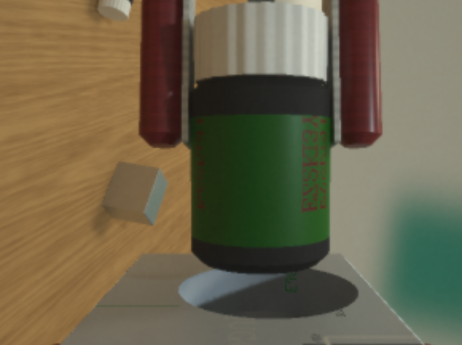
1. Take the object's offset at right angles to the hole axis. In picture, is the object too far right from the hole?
No

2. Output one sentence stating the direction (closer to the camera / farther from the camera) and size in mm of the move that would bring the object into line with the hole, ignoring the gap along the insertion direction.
Move it 2.7 mm closer to the camera.

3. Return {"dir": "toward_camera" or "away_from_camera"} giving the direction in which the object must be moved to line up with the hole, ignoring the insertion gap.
{"dir": "toward_camera"}
